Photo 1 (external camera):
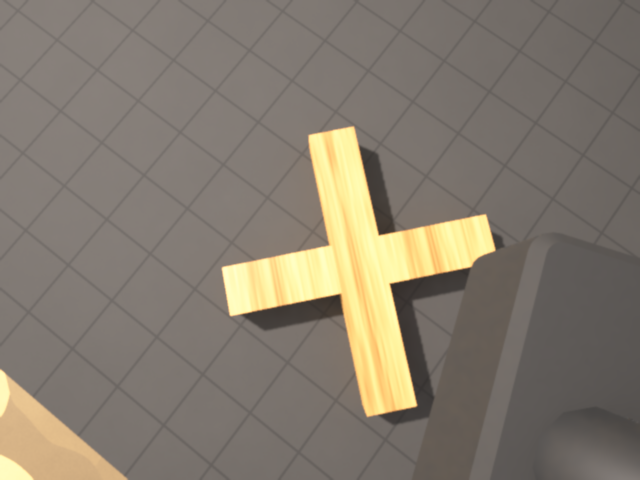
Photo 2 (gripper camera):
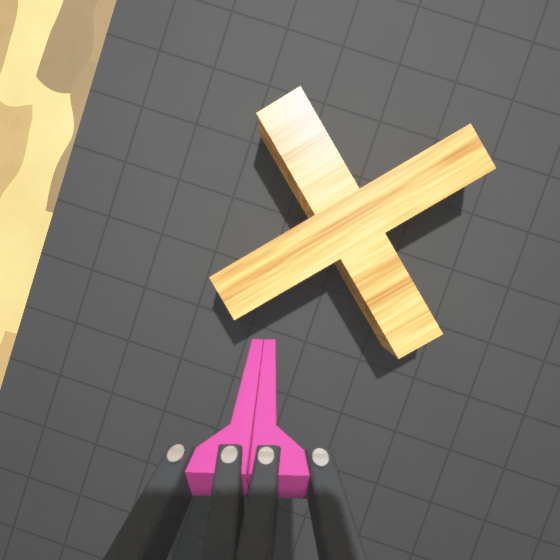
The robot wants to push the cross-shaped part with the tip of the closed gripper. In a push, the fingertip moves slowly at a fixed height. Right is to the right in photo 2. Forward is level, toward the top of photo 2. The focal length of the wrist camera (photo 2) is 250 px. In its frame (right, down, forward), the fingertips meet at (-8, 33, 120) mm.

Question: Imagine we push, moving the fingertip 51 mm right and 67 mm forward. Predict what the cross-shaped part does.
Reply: It slides, and turns counterclockwise by about 10° (seen from above).

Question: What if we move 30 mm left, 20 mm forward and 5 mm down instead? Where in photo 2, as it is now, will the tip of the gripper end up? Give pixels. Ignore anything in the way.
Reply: (204, 305)
